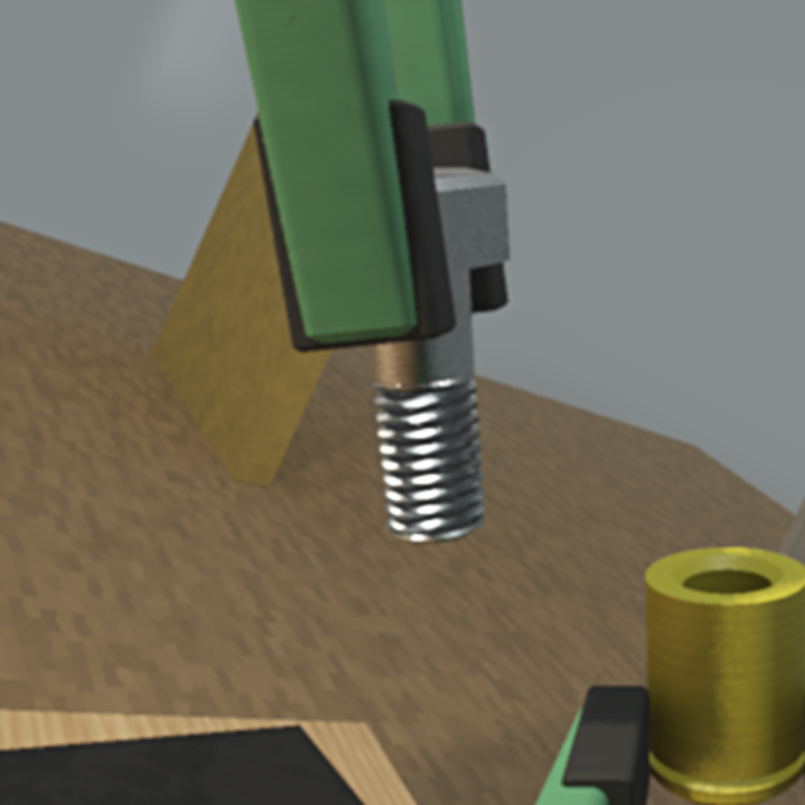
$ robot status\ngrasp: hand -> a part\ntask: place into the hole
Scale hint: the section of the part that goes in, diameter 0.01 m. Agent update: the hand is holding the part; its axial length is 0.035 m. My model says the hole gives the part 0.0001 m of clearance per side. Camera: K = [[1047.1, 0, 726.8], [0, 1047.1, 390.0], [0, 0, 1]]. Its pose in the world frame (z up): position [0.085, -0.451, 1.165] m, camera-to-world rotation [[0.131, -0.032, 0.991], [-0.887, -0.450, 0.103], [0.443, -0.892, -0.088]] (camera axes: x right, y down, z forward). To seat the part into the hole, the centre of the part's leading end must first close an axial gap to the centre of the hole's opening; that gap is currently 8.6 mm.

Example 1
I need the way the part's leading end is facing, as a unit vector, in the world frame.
[0.24, -0.41, -0.88]
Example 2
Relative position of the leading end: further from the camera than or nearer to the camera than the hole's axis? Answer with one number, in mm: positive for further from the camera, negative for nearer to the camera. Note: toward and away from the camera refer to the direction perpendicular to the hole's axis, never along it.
-5.2
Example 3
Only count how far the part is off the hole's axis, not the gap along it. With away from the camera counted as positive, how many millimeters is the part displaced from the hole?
-5.2 mm
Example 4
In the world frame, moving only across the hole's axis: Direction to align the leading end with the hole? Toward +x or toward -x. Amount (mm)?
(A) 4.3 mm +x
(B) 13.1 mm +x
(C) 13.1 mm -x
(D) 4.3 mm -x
B
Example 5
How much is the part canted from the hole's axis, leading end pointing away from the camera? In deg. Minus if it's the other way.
6
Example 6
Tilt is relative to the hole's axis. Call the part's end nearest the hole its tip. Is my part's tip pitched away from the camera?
Yes.
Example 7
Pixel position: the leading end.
(437, 525)
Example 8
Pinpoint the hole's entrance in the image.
(727, 573)
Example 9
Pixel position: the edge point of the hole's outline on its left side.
(682, 575)
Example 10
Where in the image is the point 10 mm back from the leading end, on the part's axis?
(429, 432)
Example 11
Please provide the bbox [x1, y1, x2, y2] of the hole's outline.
[682, 558, 772, 589]
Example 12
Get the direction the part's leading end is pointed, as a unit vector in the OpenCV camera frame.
[0.00, 0.96, 0.27]
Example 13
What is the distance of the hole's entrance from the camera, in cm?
12.0 cm
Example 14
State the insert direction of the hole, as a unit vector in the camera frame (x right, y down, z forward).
[0.00, 0.98, 0.17]
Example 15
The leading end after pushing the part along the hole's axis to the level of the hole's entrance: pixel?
(441, 604)
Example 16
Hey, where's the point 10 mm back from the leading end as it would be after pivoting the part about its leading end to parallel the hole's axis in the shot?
(432, 429)
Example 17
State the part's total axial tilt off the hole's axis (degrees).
6
